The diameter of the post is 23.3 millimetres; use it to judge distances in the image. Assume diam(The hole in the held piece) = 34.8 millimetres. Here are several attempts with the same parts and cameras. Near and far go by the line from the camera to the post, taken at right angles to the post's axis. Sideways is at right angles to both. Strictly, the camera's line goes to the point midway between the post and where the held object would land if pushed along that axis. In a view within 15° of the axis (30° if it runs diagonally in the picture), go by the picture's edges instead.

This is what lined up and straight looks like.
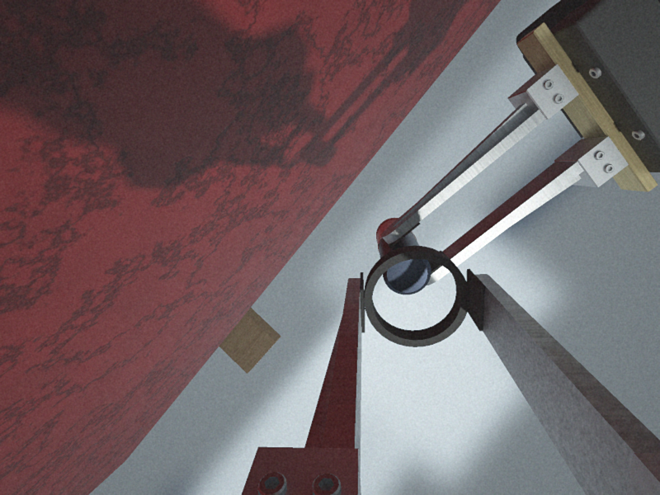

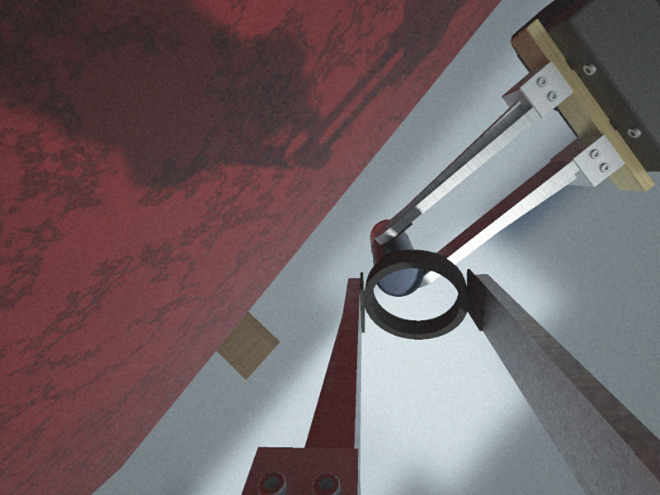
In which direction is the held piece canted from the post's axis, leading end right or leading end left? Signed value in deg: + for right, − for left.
13
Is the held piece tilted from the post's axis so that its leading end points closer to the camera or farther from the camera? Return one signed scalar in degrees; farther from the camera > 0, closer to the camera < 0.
-16
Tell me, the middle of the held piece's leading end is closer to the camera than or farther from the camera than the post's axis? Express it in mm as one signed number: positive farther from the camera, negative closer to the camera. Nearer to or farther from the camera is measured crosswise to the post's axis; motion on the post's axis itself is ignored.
2

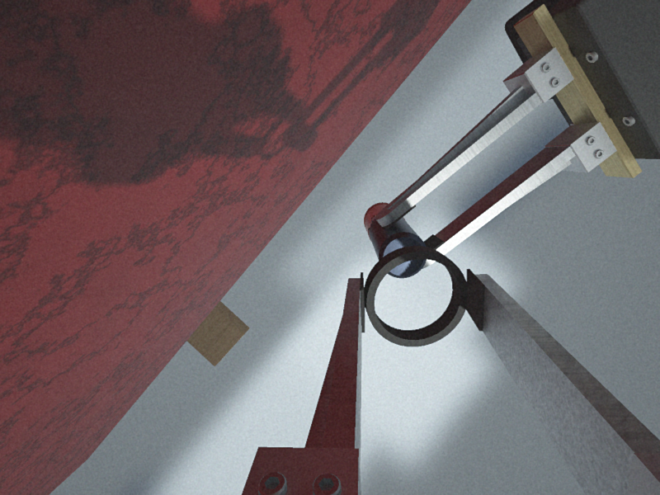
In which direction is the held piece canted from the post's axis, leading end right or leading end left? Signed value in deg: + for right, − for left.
-4
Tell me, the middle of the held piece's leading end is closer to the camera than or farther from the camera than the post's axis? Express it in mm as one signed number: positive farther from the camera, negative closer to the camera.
7

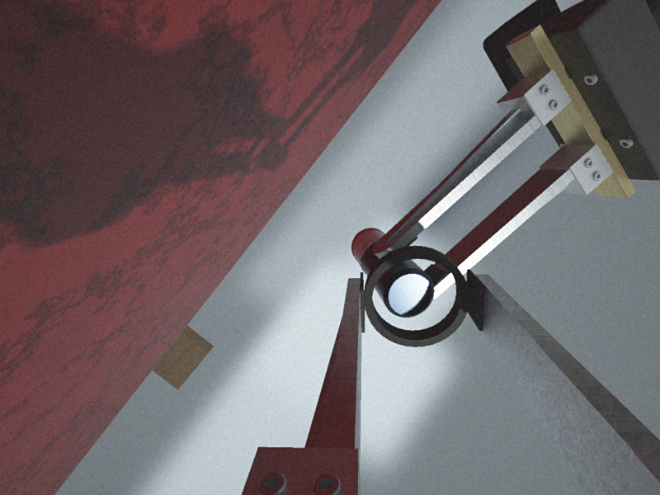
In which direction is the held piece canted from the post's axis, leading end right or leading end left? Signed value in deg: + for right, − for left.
11
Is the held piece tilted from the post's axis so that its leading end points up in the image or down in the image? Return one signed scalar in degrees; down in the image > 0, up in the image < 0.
0
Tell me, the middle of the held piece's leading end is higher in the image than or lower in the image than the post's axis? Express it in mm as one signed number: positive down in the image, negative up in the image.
-3
